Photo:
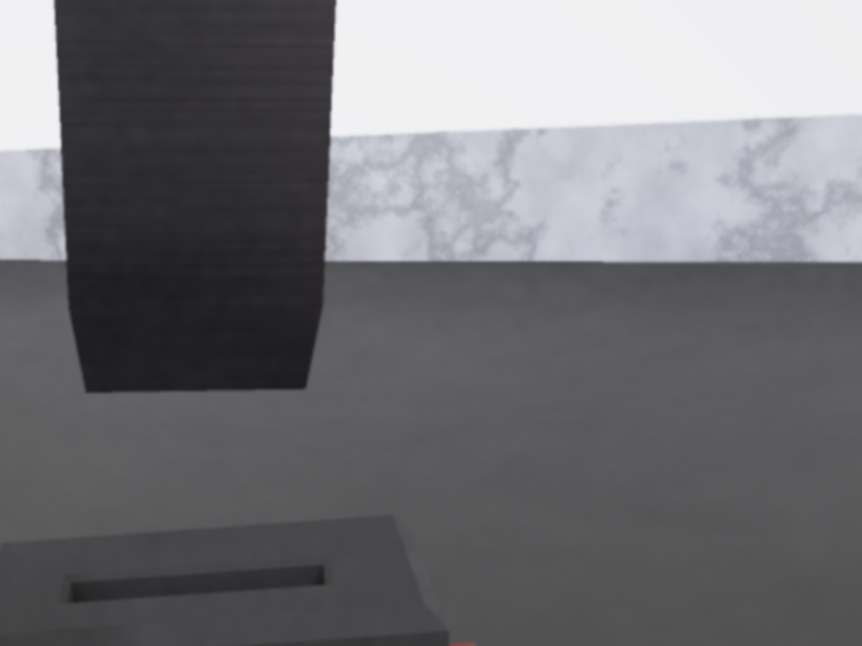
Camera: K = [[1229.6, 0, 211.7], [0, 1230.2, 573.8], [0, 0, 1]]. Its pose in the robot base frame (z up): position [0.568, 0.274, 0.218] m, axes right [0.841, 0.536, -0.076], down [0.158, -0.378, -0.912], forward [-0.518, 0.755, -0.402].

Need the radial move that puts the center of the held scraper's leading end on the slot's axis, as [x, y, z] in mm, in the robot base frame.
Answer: [-2.8, 1.3, 0.1]
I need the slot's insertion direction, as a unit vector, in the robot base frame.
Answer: [-0.03, 0.04, -1.00]
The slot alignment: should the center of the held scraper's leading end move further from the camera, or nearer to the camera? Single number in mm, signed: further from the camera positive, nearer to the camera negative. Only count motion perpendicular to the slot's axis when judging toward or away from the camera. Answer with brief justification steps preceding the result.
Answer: Tip at (196, 389), slot at (196, 579)
Gap along the axis ≈ 20.9 mm
Pushed straight in, it lands at (212, 589)
Its miss has a component of 11.9 px nearer to the camera
Scale that way ≈ 4.46 px/mm
Offset = 11.9 / 4.46 = 2.7 mm
Final answer: 2.7
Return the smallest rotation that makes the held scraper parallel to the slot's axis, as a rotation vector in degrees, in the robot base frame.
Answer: [2, -4, 0]
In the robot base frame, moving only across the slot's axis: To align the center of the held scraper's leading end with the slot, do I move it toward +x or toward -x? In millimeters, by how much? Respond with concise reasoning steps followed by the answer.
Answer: Move to the right ≈ -1.5 mm, along [0.82, 0.57, 0.00]
Move further from the camera ≈ 2.7 mm, along [-0.57, 0.82, 0.05]
x: -1.5 × 0.82 + 2.7 × -0.57 = -2.8 mm
Final answer: -x, 2.8 mm
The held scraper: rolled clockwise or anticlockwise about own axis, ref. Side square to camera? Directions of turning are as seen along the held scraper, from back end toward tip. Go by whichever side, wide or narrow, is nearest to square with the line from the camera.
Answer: anticlockwise
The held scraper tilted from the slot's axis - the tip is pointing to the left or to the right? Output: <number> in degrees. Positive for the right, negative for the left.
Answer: -4
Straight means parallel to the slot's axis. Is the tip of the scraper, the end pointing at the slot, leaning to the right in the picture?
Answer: No
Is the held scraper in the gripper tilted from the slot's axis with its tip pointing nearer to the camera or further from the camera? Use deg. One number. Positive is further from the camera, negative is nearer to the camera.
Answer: 1
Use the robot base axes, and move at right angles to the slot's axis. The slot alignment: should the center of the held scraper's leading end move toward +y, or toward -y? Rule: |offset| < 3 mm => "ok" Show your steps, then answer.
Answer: Move to the right ≈ -1.5 mm, along [0.82, 0.57, 0.00]
Move further from the camera ≈ 2.7 mm, along [-0.57, 0.82, 0.05]
y: -1.5 × 0.57 + 2.7 × 0.82 = 1.4 mm
Final answer: ok
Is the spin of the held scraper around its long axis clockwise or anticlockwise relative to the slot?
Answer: anticlockwise
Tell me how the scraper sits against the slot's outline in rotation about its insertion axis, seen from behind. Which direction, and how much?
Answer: Counterclockwise, 3 degrees
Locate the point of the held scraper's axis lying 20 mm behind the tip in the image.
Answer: (195, 165)
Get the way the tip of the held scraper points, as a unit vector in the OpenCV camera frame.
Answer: [0.00, 0.89, 0.45]
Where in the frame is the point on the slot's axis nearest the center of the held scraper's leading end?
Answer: (179, 382)
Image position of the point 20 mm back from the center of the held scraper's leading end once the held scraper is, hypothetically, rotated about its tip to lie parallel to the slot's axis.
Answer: (177, 165)
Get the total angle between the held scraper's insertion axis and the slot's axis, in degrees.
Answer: 4 degrees
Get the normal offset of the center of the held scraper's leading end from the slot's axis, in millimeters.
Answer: 3.1 mm
